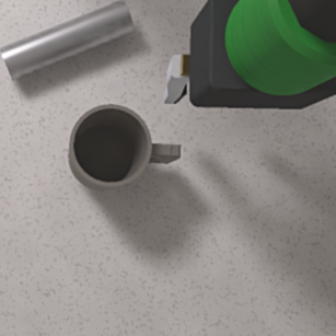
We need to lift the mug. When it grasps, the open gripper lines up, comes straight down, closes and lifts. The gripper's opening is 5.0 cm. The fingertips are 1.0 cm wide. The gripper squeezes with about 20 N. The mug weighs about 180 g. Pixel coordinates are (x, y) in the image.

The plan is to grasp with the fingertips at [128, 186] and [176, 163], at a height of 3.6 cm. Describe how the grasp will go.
A finger hits the mug on the way in.
